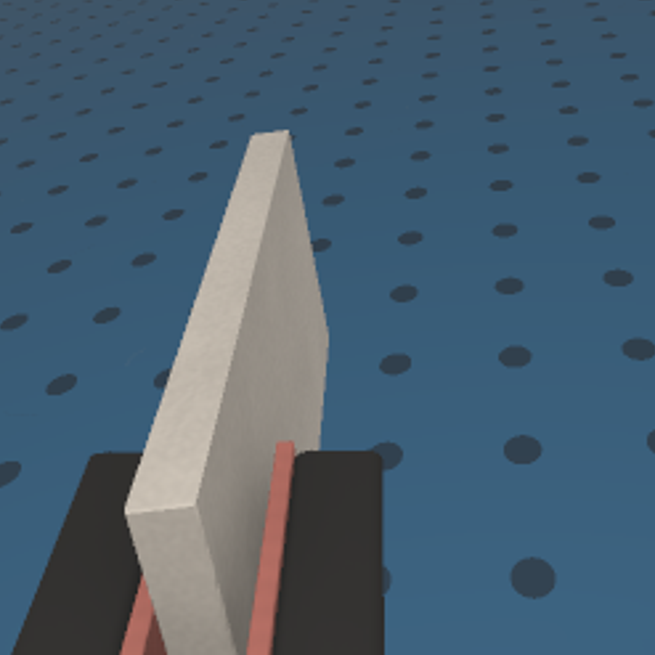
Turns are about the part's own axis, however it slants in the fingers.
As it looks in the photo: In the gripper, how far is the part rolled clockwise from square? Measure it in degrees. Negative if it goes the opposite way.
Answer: -8
